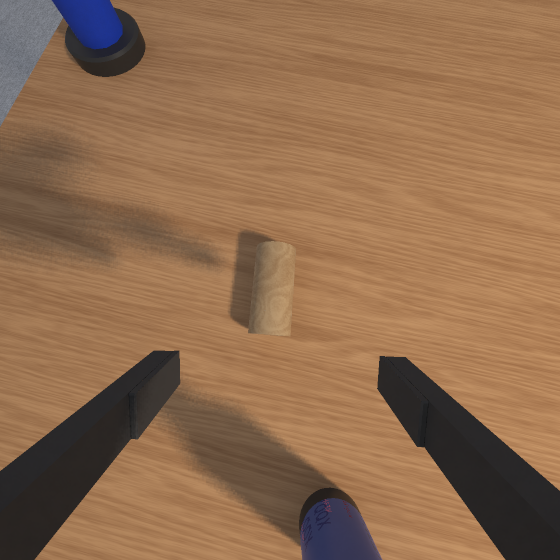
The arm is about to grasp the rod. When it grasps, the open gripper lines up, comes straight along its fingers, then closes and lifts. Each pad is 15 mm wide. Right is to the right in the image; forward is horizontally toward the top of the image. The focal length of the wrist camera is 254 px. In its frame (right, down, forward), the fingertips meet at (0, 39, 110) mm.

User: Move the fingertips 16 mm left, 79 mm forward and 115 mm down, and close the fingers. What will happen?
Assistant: It's held firmly, and lifts cleanly.
